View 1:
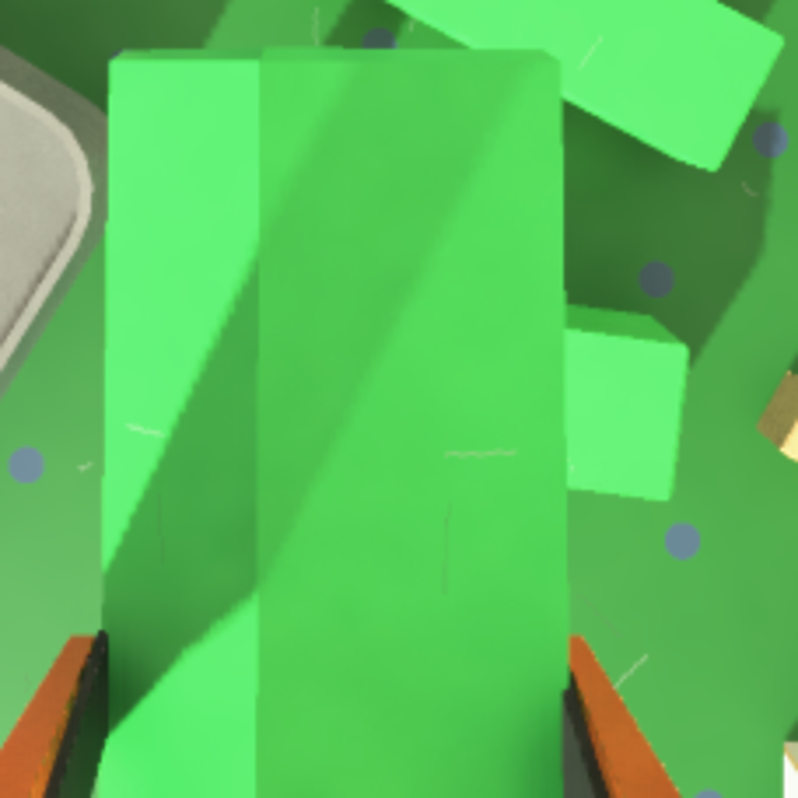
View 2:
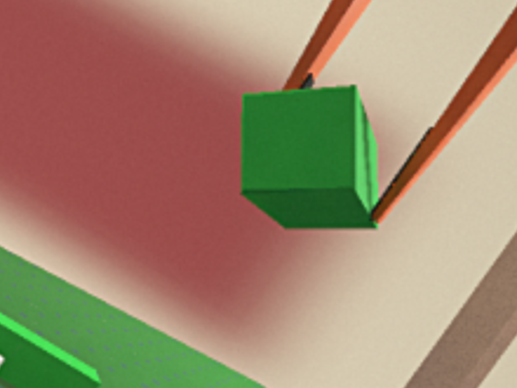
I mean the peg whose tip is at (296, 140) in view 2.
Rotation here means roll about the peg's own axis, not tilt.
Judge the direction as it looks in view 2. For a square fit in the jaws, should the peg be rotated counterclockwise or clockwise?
clockwise
